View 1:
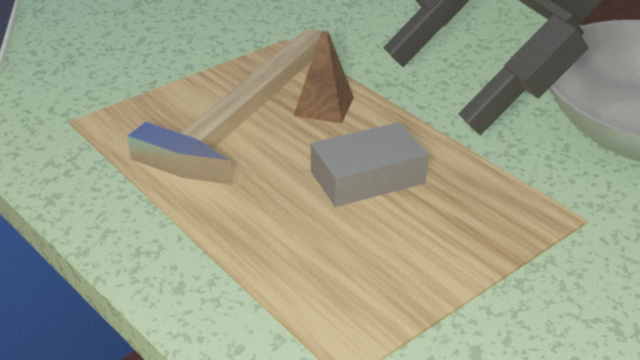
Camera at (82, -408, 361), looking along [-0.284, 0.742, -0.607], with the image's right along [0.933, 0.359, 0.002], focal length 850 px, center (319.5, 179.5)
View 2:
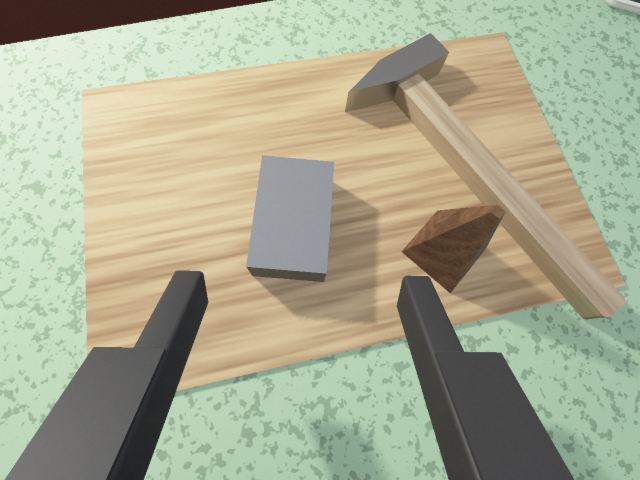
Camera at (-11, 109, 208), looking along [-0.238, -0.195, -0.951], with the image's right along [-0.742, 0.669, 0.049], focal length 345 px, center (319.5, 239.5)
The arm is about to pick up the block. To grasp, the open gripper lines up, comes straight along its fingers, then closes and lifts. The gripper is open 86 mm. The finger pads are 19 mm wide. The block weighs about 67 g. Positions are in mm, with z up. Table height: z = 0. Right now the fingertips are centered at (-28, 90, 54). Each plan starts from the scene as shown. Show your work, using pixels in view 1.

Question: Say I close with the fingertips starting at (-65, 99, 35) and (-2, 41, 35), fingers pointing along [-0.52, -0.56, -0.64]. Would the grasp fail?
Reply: Open fingertips: (380, 96) and (445, 159)
Their height above the table: 35 mm
Way in: clear.
Between the pads: nothing. They close 5 mm short of it.
Answer: Yes

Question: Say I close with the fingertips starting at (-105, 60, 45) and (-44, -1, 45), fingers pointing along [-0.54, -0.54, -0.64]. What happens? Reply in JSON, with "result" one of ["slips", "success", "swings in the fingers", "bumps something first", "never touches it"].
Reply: Open fingertips: (309, 101) and (364, 169)
Their height above the table: 45 mm
Way in: clear.
Between the pads: nothing. They close 16 mm to the side of it.
Answer: {"result": "never touches it"}

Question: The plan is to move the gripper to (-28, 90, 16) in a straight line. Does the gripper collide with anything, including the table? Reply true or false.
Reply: Path of the gripper's tip: (428, 89) to (424, 135)
Height above the table: 54 mm to 16 mm
Nothing is in the way.
Answer: false

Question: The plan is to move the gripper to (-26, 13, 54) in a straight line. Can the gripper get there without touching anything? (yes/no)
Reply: Path of the gripper's tip: (428, 89) to (399, 150)
Height above the table: 54 mm to 54 mm
Nothing is in the way.
Answer: yes
